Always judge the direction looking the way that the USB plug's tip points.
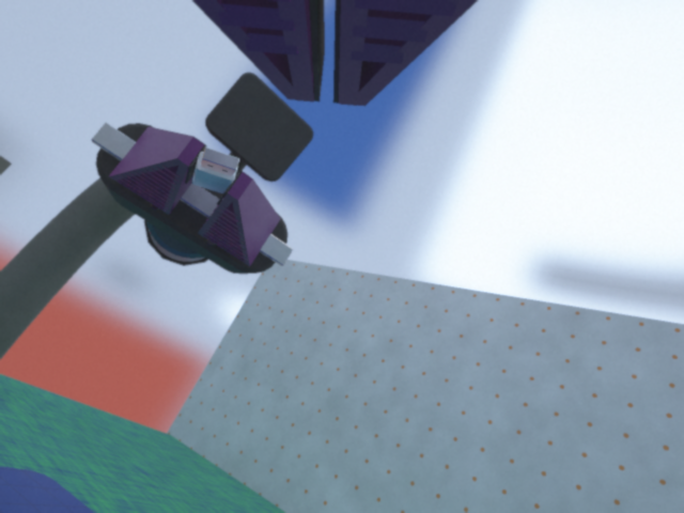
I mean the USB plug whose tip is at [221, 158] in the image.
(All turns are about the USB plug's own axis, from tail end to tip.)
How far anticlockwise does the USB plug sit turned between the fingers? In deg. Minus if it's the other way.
-18
